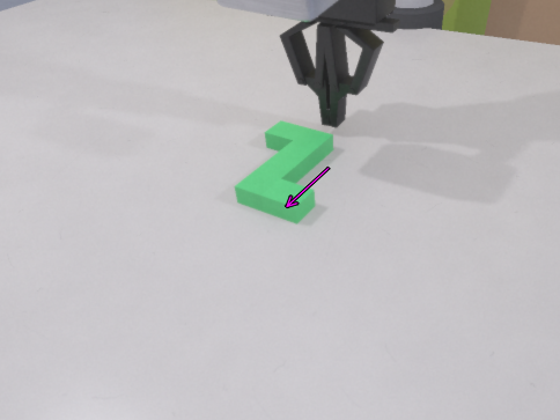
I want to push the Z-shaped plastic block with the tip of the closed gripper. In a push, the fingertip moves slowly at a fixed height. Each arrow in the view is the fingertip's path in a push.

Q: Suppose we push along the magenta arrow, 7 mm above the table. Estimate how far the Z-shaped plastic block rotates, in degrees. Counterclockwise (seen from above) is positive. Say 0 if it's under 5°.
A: -13
